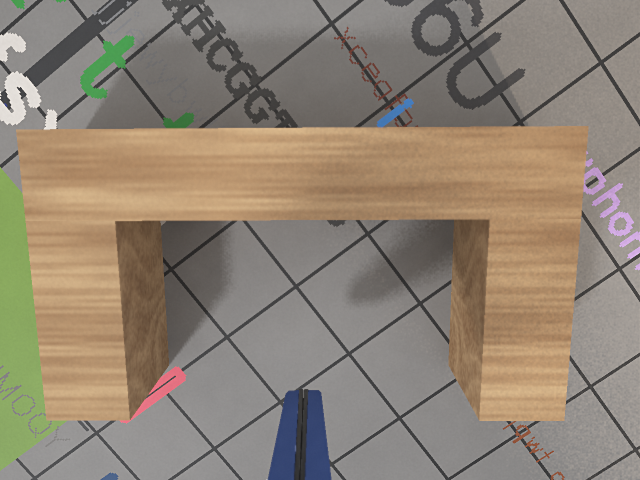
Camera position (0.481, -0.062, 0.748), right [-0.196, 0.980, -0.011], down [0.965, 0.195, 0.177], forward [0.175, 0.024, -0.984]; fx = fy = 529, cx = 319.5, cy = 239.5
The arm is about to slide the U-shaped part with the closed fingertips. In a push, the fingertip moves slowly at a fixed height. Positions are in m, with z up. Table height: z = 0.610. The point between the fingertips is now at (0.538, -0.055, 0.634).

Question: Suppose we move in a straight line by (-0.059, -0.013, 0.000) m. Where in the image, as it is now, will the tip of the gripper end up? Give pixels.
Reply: (294, 130)

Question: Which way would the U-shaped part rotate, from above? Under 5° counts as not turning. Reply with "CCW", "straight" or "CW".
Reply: straight

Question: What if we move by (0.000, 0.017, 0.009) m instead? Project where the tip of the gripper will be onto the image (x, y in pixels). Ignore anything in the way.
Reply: (381, 431)

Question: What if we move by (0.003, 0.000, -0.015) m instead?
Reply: (304, 379)
